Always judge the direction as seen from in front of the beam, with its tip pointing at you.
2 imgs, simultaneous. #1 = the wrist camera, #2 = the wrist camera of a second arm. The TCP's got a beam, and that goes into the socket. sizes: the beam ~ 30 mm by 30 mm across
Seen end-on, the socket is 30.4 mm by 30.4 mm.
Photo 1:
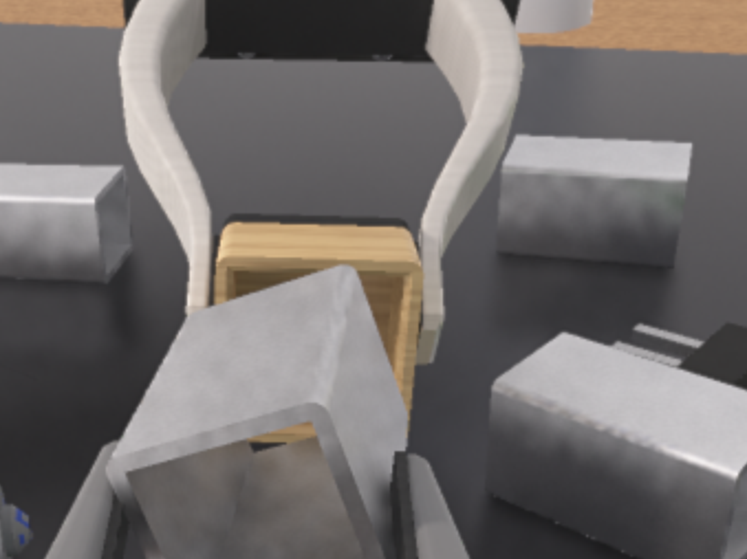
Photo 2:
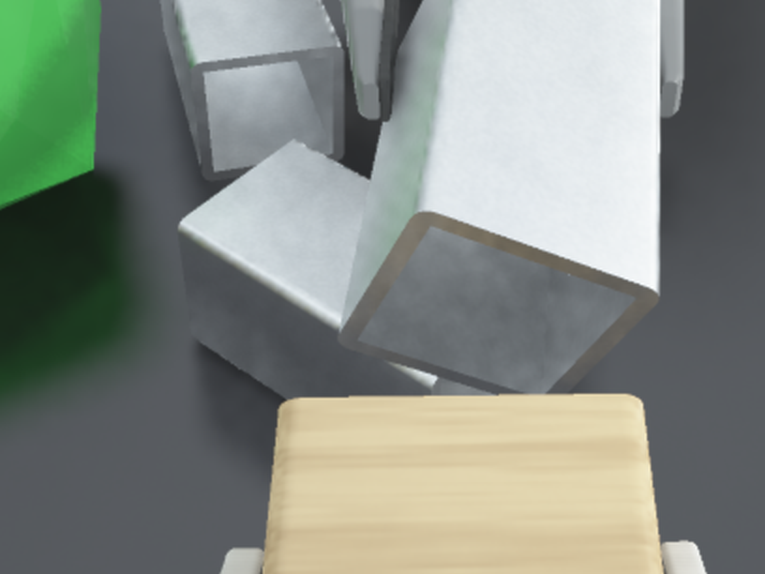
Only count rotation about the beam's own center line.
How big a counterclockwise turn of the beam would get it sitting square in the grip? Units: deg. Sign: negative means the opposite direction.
22.8
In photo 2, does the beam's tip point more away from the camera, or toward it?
Toward
